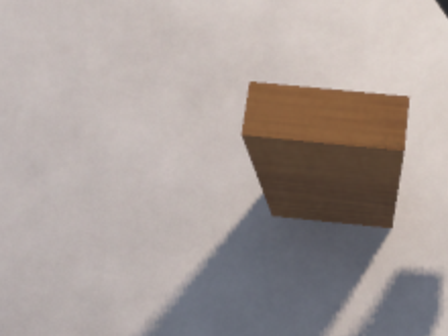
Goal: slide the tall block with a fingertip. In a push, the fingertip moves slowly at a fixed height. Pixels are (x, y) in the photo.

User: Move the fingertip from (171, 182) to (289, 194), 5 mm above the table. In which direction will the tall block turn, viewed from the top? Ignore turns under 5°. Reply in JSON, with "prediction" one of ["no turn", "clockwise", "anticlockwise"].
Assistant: {"prediction": "no turn"}
